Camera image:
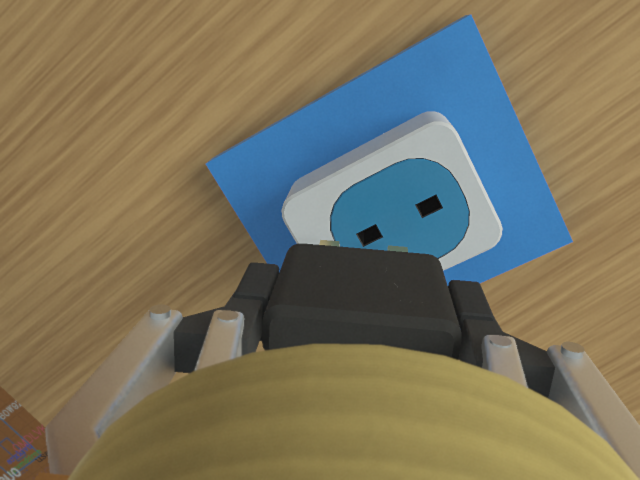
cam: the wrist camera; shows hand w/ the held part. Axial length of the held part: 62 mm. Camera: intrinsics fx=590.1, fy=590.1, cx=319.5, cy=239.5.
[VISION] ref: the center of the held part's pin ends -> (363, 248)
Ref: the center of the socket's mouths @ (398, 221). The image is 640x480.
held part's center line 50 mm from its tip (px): (360, 320)
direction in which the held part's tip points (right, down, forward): [0.08, -0.34, 0.94]
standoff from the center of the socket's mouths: 7.3 mm
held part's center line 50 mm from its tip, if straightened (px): (360, 320)
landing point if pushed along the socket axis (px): (363, 240)
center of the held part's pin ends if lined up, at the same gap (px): (399, 228)
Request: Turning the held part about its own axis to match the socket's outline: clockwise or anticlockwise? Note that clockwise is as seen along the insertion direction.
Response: anticlockwise
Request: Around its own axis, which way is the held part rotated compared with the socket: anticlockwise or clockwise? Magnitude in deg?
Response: clockwise, 33 degrees
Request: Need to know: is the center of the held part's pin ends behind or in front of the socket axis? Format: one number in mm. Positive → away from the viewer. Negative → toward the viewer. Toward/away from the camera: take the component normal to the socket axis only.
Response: 6.3
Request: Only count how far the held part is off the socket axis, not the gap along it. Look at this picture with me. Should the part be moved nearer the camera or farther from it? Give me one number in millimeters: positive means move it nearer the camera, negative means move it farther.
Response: +6.3 mm
